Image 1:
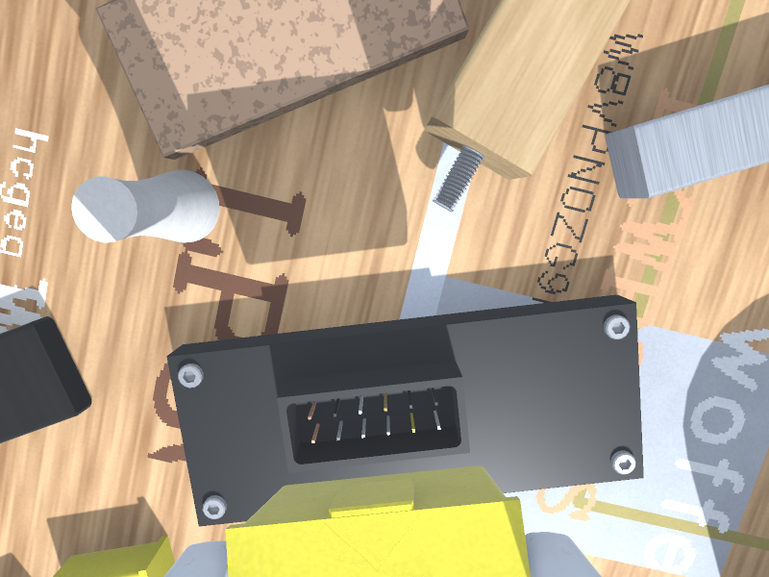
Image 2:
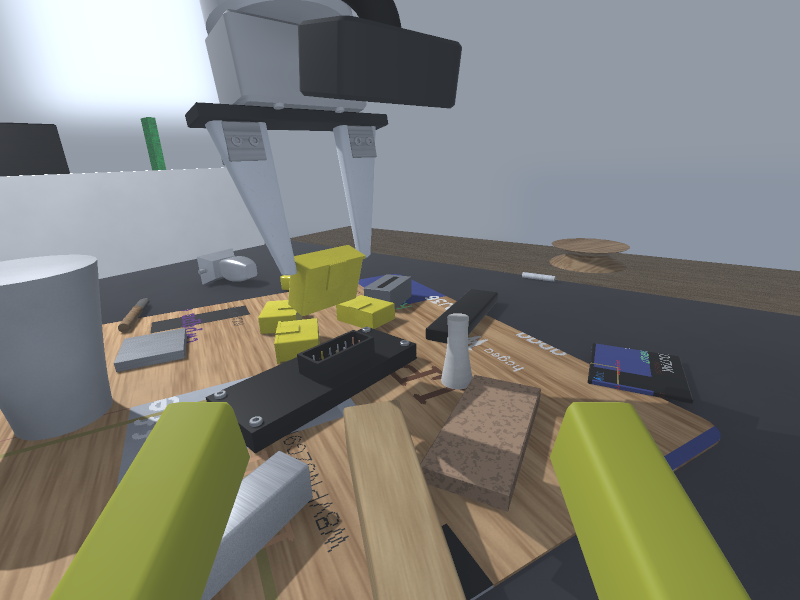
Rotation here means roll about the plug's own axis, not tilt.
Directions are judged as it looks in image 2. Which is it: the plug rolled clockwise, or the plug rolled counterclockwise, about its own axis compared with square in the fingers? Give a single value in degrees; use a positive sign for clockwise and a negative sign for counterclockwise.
-4.4
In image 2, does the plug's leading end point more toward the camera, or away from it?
Away
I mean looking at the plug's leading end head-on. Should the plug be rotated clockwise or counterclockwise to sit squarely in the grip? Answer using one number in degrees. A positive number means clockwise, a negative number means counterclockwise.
-4.4
